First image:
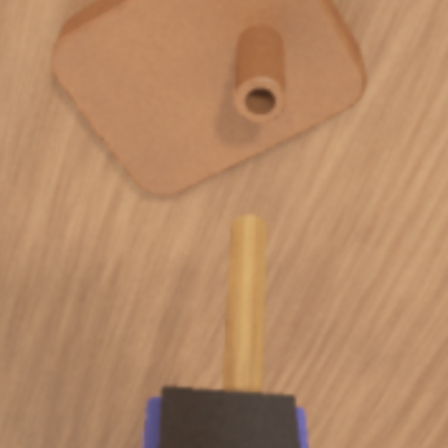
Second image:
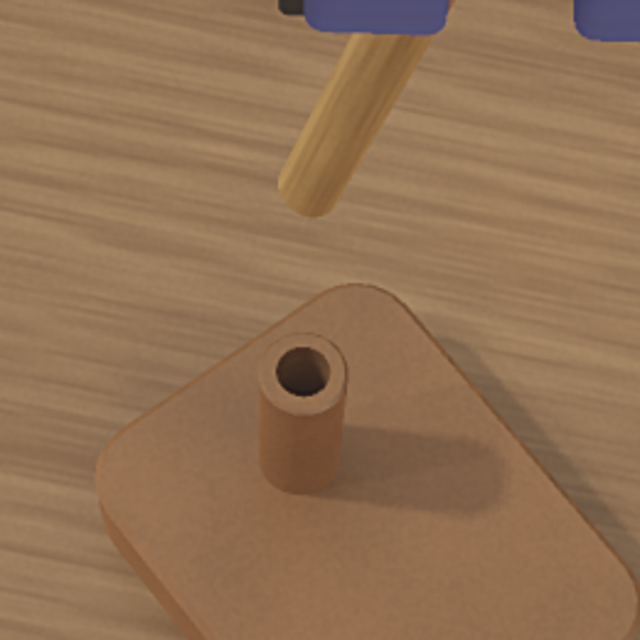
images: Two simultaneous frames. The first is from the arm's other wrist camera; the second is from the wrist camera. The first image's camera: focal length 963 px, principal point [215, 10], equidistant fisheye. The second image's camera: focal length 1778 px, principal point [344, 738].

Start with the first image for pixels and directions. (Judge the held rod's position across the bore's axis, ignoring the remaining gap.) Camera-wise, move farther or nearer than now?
Farther
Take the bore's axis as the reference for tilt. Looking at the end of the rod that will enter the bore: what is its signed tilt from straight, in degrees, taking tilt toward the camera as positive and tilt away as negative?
16°
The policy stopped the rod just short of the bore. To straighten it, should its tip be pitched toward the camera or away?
Its tip should be pitched away from the camera.
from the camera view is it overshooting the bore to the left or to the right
to the left
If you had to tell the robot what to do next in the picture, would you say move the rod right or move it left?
I'd say move it right.
